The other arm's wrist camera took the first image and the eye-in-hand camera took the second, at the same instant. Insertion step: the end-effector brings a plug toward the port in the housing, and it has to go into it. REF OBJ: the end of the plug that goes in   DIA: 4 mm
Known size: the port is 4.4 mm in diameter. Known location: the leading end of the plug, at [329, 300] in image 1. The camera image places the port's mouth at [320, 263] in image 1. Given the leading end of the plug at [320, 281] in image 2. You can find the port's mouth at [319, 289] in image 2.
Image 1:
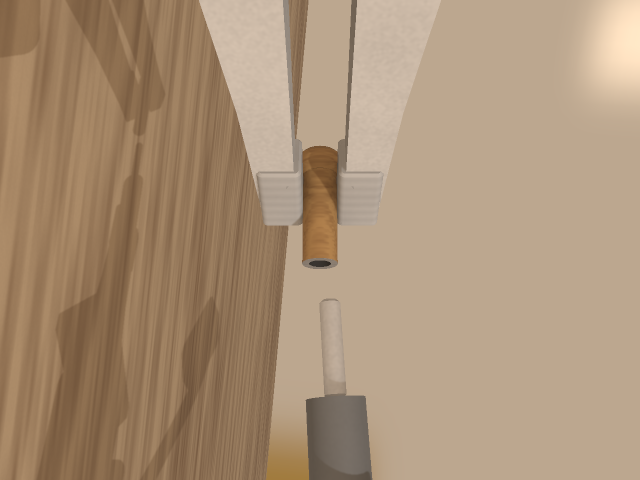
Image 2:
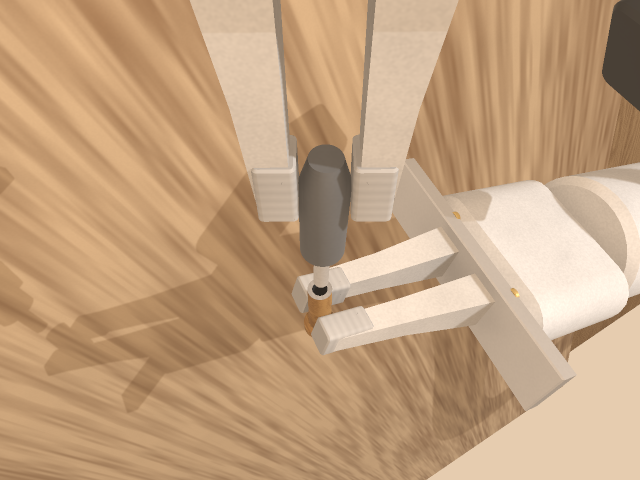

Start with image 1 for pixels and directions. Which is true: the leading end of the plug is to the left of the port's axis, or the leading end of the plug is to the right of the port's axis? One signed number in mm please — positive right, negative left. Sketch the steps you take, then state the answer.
Tip at [329, 300], port at [320, 263]
Gap along the axis ≈ 7.2 mm
Pushed straight in, it lands at [329, 264]
Its miss has a component of 9.3 px right
Scale that way ≈ 5.14 px/mm
Offset = 9.3 / 5.14 = 1.8 mm
=> 1.8
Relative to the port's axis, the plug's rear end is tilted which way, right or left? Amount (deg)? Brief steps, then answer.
Tip at [329, 300]
20 mm back along its center line: [336, 409]
If it were straight, that would be at [330, 410]
The difference has a component of 6.2 px right
At about 5.64 px/mm, that's 6.2 / 5.64 = 1.1 mm
Its rear end leans asin(1.1 / 20) = 3° that way, so its tip points left
=> right, 3 degrees
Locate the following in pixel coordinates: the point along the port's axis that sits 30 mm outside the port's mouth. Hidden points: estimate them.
[320, 427]
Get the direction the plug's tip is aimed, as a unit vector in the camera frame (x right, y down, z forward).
[-0.05, -0.94, 0.35]
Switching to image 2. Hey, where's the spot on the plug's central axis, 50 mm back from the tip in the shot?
[326, 159]
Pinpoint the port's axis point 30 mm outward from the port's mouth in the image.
[319, 225]
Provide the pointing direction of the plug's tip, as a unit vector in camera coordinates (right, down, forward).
[-0.02, 0.52, 0.85]
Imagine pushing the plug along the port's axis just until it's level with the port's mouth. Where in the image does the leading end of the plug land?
[321, 294]
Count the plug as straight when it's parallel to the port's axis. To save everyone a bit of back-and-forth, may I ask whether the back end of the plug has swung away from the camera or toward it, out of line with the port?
Toward
